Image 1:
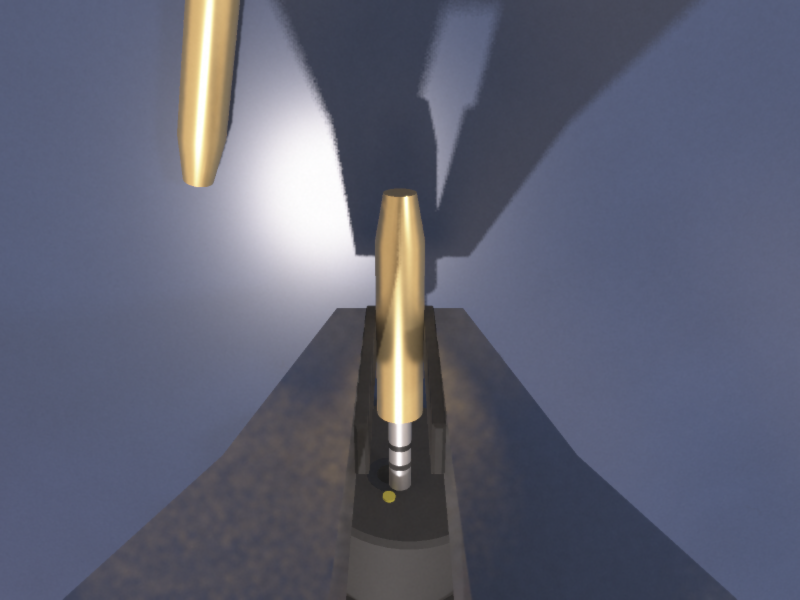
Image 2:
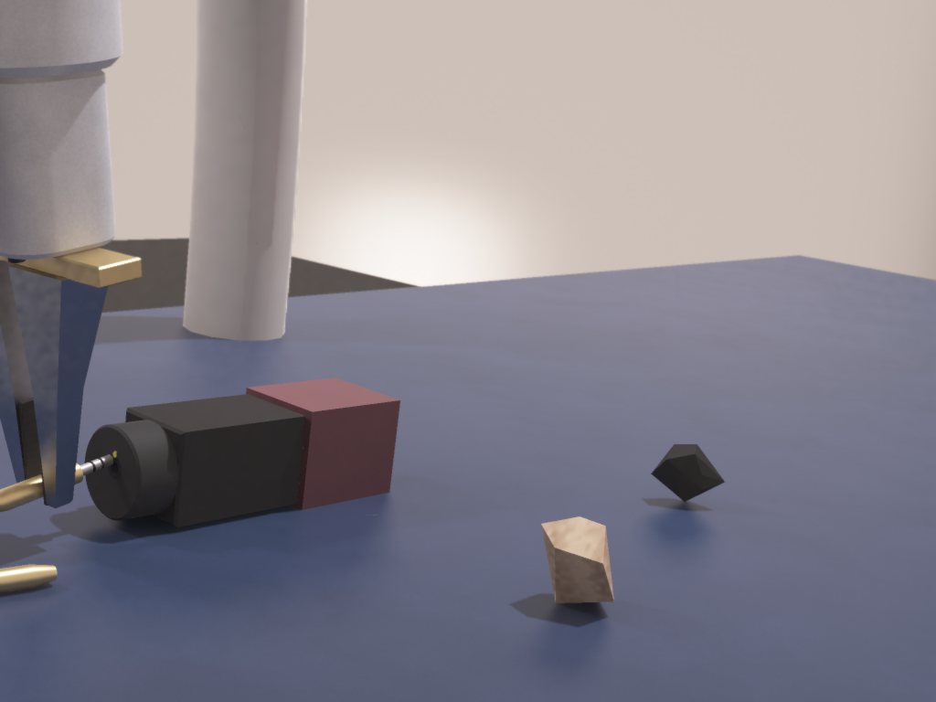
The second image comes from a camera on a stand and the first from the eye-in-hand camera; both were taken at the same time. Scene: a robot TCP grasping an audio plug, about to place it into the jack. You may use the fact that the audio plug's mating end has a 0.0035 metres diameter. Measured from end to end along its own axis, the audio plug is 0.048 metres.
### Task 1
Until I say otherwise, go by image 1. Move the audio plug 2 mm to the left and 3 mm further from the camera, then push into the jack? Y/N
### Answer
No. Swing the audio plug's rear end 6° to the right and 9° nearer to the camera, pivoting on its tip. Then make that move, and push it straight in.
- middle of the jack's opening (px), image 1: (389, 474)
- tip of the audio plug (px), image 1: (399, 486)
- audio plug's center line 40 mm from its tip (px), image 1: (399, 248)
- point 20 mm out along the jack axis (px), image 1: (400, 379)
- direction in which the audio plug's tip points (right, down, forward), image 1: [0.00, 0.92, 0.39]
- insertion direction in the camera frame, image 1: [-0.09, 0.84, 0.54]
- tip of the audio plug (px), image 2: (111, 459)
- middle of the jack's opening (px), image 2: (114, 468)
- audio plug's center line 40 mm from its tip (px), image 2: (6, 499)
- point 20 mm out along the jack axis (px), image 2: (61, 476)
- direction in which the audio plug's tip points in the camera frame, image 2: [0.61, -0.24, 0.76]
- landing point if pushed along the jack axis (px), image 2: (112, 459)
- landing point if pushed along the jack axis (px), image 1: (399, 487)

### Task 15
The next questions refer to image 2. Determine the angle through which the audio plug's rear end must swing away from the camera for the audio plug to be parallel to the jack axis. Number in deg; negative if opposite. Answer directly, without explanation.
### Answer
1
